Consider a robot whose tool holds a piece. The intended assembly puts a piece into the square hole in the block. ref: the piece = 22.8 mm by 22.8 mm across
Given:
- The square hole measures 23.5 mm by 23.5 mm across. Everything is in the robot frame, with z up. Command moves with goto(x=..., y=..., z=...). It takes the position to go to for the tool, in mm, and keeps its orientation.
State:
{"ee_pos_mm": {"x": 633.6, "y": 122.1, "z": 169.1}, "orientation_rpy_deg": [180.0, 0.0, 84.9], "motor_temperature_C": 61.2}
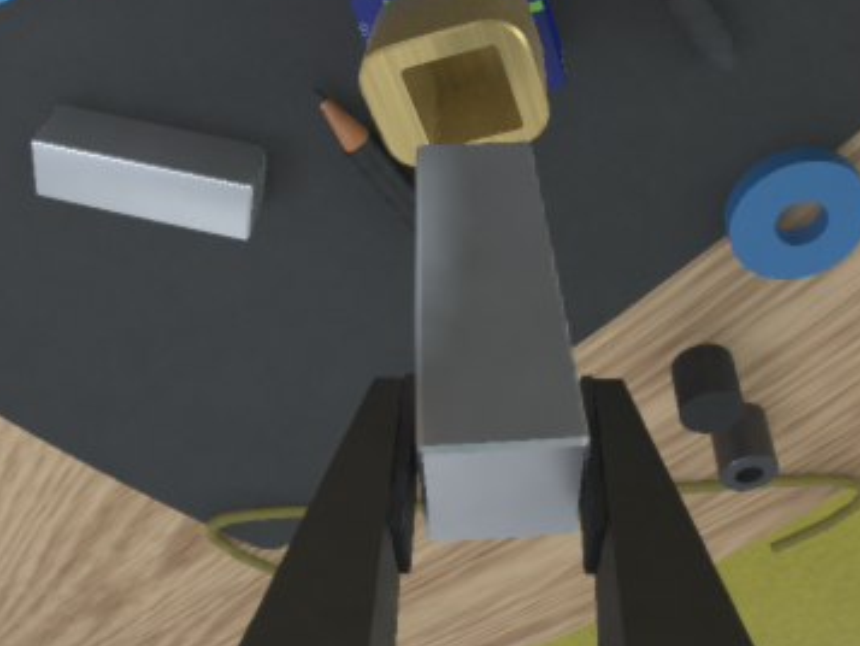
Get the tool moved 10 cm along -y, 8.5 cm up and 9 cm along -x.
goto(x=543.6, y=22.1, z=254.1)
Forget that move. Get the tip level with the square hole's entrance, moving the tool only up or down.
goto(x=633.6, y=122.1, z=137.7)
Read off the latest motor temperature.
61.2 C
